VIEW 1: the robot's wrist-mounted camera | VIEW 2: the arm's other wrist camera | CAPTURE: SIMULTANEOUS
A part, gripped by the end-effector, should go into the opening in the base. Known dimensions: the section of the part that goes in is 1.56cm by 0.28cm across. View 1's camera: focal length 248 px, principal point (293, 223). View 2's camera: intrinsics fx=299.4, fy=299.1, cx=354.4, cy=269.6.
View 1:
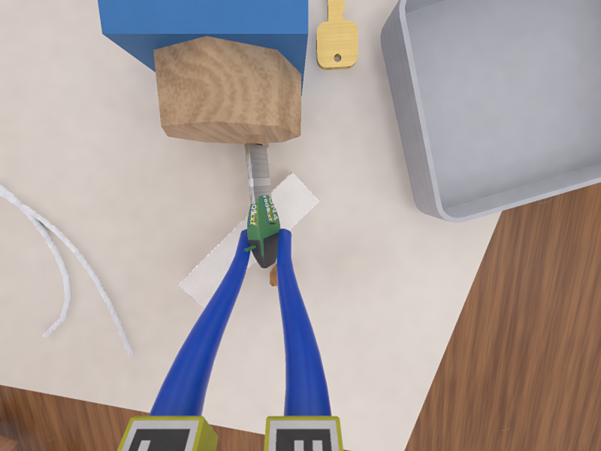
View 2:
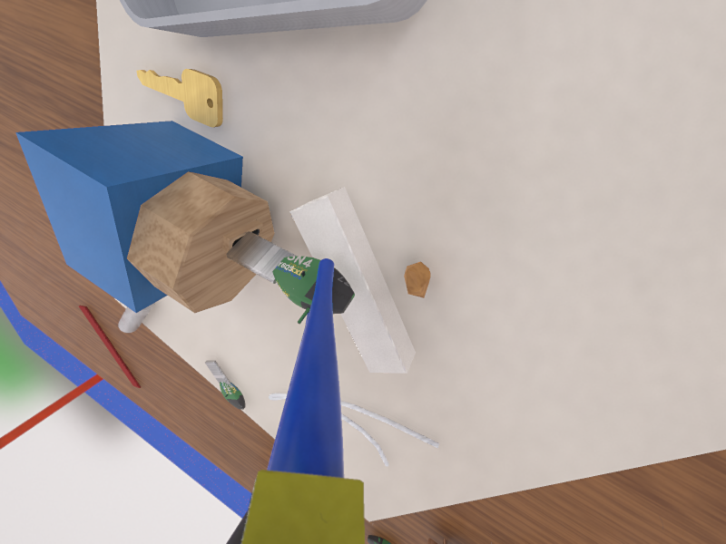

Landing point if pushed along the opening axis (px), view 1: (255, 144)
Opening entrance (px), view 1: (258, 145)
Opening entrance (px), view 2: (246, 238)
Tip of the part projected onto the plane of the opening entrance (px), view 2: (237, 243)
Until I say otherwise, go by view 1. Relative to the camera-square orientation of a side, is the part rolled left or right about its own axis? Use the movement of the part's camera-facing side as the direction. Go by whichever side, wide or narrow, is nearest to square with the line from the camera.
Left
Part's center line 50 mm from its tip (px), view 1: (267, 252)
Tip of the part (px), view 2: (238, 244)
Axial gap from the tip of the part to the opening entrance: 0.3 mm
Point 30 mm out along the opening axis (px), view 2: (301, 269)
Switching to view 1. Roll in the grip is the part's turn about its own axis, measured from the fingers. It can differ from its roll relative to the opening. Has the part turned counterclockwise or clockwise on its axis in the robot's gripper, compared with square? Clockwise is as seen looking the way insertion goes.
Counterclockwise
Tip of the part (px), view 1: (255, 145)
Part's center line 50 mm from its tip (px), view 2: (334, 295)
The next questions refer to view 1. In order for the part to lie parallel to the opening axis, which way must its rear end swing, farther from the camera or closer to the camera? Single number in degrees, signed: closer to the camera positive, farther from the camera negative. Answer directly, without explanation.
-3
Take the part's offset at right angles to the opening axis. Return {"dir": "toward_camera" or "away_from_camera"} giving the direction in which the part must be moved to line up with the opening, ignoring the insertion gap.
{"dir": "away_from_camera"}
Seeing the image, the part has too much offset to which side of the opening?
The left
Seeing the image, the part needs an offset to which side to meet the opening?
The right
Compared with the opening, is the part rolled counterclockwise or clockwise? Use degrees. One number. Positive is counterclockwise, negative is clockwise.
26
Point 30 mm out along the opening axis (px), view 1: (260, 208)
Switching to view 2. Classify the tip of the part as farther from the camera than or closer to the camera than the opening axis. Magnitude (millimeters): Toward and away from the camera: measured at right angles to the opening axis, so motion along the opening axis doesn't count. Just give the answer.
Closer, 3.5 mm
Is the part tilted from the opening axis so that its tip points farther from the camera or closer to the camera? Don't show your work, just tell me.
Farther
